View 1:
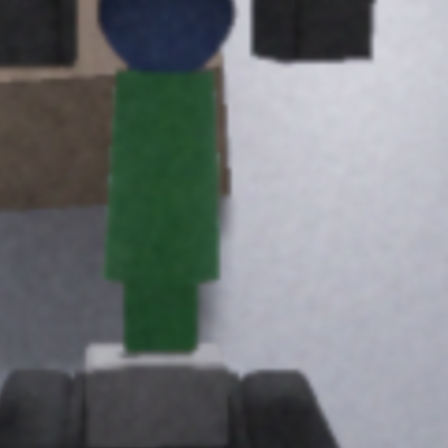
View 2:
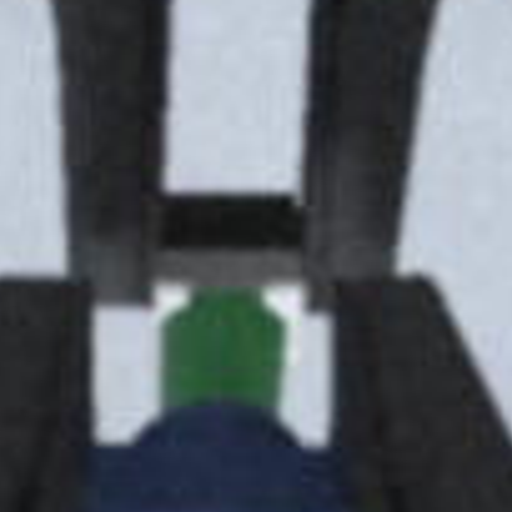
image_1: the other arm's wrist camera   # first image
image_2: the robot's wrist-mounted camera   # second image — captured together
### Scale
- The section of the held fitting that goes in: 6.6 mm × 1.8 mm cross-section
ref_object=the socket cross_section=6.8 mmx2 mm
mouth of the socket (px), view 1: [155, 354]
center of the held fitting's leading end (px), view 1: [160, 350]
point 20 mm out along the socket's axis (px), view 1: [154, 136]
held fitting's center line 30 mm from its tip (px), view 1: [166, 11]
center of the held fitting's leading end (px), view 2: [226, 298]
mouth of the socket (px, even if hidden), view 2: [229, 326]
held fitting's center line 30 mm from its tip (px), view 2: [216, 458]
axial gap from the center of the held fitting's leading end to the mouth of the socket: 0.12 cm
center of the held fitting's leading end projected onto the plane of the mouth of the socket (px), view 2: [226, 292]
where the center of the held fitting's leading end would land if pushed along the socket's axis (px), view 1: [160, 363]
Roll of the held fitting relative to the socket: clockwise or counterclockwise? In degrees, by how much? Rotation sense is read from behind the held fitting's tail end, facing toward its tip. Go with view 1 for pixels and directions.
0°
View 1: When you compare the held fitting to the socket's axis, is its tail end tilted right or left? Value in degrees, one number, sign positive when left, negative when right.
-1
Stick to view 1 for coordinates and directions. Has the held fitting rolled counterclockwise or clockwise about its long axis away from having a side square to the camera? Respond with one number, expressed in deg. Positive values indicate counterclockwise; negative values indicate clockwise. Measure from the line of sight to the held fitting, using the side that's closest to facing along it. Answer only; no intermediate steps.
3
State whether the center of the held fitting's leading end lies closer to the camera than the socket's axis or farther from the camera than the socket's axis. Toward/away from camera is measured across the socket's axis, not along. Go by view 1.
closer
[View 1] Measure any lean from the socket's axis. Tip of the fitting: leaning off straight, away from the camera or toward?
Away
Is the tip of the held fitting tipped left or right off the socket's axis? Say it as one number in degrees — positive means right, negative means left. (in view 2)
1
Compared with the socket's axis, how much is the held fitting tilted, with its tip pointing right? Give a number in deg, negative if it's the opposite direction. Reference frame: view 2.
1
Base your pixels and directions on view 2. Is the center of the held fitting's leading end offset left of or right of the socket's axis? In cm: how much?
left, 0.03 cm
